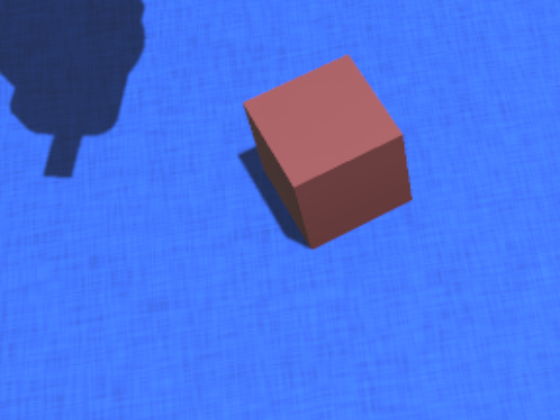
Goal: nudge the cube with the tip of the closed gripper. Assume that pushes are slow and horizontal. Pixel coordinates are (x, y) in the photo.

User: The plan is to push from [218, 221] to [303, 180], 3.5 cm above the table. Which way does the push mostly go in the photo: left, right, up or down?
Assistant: right

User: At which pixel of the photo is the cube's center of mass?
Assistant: [329, 152]

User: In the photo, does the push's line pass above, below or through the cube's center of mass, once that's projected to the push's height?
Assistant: Below it

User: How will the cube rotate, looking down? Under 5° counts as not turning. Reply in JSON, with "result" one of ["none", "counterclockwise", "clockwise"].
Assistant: {"result": "counterclockwise"}
